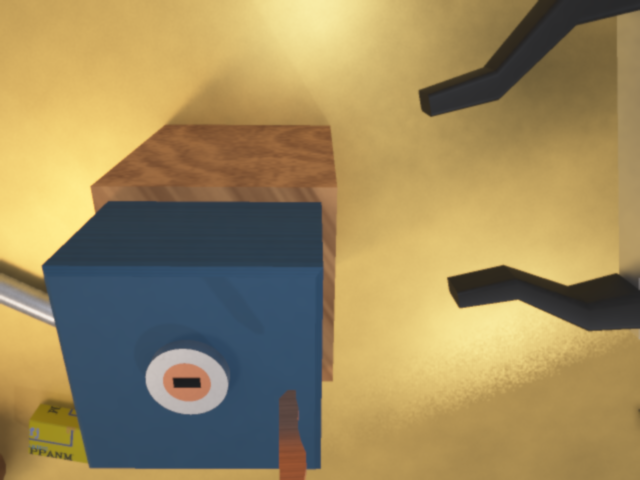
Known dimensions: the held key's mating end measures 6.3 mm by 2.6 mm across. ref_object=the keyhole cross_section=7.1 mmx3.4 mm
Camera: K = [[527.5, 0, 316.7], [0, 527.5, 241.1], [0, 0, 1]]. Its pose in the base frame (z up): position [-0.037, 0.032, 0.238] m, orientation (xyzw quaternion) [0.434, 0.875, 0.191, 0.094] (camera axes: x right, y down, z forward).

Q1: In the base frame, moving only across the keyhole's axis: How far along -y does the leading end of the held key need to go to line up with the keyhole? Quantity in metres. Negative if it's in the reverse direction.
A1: 0.0210

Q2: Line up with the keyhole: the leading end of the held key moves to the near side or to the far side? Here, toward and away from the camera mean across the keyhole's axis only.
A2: far side

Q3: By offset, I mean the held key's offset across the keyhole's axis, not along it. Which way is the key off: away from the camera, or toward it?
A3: toward

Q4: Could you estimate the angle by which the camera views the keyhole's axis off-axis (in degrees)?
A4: 41°

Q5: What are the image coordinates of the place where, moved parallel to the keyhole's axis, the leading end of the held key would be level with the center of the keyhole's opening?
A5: (292, 379)

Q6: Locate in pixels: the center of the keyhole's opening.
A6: (186, 382)

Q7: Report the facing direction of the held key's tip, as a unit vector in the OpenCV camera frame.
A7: [-0.07, -0.41, 0.91]

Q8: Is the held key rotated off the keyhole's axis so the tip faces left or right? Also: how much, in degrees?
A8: left, 4°

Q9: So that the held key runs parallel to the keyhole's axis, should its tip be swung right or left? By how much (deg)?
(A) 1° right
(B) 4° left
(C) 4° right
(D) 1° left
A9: C

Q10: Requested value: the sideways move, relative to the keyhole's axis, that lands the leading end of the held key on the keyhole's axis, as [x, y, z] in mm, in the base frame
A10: [17.4, -21.0, 0.0]

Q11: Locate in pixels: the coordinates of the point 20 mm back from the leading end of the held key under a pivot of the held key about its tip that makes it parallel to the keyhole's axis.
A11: (287, 458)

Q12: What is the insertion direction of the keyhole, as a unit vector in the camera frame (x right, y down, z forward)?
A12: [0.00, -0.42, 0.91]

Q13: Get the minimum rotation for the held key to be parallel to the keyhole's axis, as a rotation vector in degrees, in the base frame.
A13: [3, 2, 0]

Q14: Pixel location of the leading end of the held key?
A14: (291, 394)

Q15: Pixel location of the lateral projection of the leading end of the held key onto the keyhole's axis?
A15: (181, 397)

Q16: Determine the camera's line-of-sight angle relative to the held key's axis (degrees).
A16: 41°
